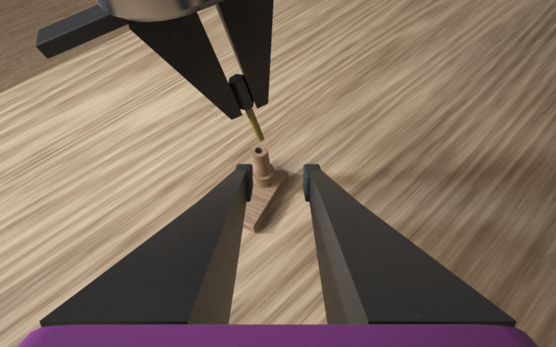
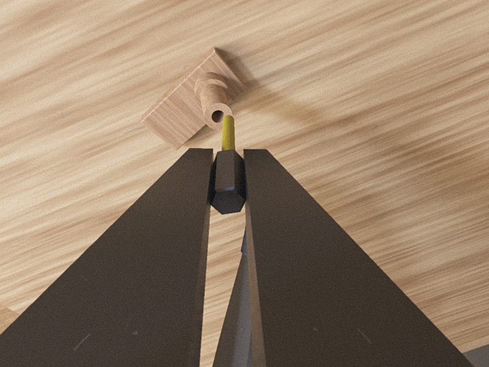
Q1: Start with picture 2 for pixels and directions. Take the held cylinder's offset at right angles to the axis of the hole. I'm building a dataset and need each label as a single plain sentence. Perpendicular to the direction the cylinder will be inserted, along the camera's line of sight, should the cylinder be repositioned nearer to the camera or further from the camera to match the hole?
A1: It should be repositioned further from the camera.

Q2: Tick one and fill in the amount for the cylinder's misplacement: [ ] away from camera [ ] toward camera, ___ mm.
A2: Toward camera, 0.9 mm

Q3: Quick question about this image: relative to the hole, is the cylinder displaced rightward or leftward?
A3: It's displaced rightward.

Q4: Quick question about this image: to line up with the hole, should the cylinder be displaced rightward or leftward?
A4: It should be displaced leftward.

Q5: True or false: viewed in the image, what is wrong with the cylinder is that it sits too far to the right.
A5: True

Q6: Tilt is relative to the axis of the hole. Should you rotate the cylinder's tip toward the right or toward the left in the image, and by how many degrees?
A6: Toward the left, 8°

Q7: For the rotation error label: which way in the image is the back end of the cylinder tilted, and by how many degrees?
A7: Left, 8°

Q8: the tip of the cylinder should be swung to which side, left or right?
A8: left

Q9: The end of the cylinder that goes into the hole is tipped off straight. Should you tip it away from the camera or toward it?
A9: toward
